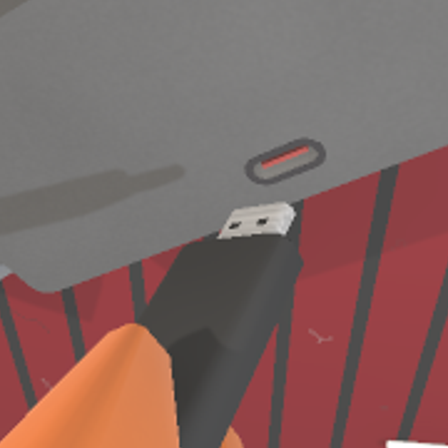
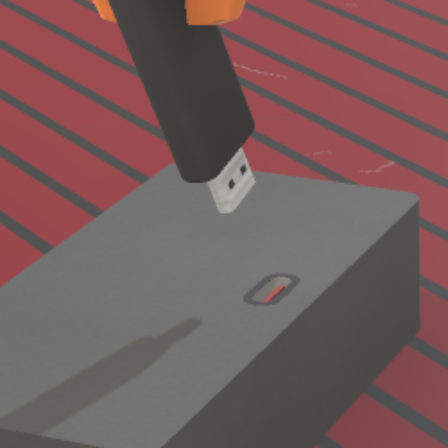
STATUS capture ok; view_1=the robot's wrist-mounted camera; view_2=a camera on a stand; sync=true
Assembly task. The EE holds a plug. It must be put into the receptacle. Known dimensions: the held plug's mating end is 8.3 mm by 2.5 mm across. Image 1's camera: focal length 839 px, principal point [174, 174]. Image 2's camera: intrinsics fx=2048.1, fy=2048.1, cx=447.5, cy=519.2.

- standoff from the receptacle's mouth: 12.8 mm
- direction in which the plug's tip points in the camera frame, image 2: [0.27, 0.75, 0.61]
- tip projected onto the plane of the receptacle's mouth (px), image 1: [267, 138]

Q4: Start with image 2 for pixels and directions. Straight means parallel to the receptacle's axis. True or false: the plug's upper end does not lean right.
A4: true

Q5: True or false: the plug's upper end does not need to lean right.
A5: false
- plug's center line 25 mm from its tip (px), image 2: [172, 34]

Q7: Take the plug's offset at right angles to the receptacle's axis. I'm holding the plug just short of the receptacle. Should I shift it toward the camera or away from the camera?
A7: I should shift it toward the camera.

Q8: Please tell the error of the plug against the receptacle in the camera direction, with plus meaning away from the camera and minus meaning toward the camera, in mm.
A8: +2.2 mm
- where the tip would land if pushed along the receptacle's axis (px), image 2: [242, 284]
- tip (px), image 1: [263, 212]
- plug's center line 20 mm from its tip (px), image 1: [193, 343]

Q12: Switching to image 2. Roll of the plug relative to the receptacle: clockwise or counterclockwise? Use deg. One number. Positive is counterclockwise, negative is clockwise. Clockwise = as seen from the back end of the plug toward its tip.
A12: -3
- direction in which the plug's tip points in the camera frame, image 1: [0.42, -0.62, 0.67]
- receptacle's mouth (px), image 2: [271, 289]
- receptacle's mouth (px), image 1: [284, 162]

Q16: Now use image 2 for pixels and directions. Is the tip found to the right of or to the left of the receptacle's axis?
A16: left

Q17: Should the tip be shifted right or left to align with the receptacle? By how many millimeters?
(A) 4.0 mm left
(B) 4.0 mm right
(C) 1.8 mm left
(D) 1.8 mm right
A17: B

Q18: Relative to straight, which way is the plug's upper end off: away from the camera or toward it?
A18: Its upper end is off toward the camera.
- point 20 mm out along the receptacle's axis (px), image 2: [264, 151]
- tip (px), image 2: [237, 197]

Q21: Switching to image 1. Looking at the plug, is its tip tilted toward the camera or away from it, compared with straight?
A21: away

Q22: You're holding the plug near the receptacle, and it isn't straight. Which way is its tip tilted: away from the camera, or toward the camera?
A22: away
